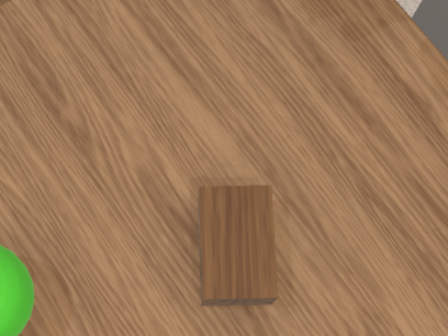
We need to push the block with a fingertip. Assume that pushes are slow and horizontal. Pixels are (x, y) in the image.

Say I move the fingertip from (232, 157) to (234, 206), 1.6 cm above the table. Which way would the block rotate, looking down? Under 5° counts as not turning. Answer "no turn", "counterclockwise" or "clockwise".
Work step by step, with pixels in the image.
In the image, it goes mostly down.
The center of mass is at (235, 246).
The push's line passes through the center of mass.
Pushing down, through the center of mass, slides it with almost no turn.
Answer: no turn
